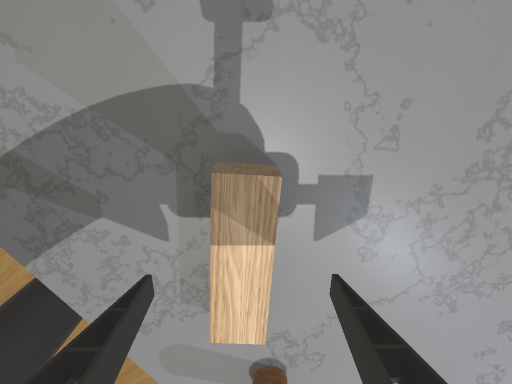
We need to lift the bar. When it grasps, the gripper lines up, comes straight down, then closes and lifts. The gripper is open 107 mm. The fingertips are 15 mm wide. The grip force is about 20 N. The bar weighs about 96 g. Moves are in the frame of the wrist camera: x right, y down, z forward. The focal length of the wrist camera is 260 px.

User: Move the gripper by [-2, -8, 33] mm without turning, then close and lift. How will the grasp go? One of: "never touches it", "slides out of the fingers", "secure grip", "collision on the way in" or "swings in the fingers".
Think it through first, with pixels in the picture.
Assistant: Open fingertips: [167, 257] and [314, 257]
Their height above the table: 13 mm
Way in: clear.
The fingers overlap it by 16 mm from their tips.
Width at the pads: 42 mm
Once gripped, the pads press on it head-on.
Weight: about 96 g
Center of mass: [242, 257], 1 mm horizontally from the middle of where it's gripped
The pads can hold that.
Answer: secure grip

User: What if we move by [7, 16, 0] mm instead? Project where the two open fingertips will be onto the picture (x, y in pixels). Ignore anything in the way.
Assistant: [164, 311] and [341, 310]

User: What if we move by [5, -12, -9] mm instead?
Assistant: [155, 269] and [343, 269]

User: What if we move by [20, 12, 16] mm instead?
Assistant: [193, 293] and [354, 293]

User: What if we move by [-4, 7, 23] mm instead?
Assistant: [161, 283] and [316, 282]
